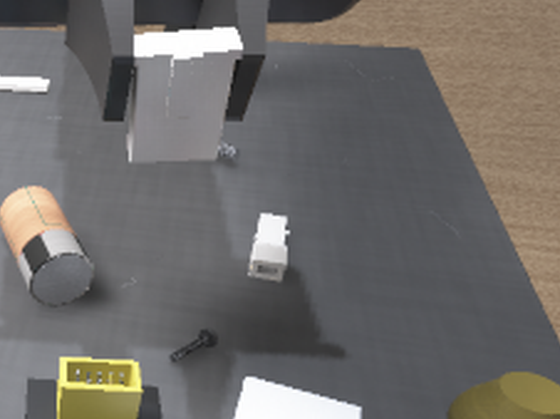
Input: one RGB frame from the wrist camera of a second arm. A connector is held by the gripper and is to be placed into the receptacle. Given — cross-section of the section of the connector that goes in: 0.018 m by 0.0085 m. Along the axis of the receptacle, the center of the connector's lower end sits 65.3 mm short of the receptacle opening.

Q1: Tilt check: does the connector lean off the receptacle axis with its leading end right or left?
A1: right

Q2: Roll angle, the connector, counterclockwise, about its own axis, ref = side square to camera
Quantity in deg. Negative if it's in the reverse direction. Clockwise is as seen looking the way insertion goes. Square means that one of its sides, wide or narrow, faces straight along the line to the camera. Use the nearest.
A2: +10

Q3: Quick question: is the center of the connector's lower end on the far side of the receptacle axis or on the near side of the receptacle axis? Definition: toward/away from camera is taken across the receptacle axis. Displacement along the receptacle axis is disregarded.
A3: far side

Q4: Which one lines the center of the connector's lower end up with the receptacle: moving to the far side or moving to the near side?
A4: near side

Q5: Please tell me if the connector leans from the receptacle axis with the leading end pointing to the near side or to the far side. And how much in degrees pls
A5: far side, 6°

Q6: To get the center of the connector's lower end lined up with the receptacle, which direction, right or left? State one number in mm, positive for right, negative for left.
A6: -7.5

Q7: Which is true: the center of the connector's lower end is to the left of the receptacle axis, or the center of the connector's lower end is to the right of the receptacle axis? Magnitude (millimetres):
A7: right, 7.5 mm

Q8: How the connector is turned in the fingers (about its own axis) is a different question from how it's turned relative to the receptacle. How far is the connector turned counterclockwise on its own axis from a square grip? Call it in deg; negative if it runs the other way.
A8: 0

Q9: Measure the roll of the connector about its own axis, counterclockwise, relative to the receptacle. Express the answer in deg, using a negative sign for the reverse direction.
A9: 0
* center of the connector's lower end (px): (170, 151)
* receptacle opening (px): (100, 373)
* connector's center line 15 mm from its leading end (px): (179, 88)
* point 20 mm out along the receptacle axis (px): (108, 318)
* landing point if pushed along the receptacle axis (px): (130, 363)
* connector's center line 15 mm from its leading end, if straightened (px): (183, 85)
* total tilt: 7°
